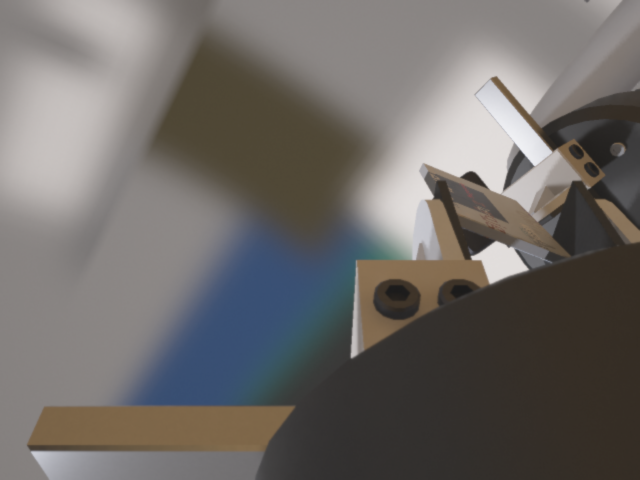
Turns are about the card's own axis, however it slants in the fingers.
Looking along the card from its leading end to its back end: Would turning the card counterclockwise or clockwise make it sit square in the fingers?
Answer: Clockwise
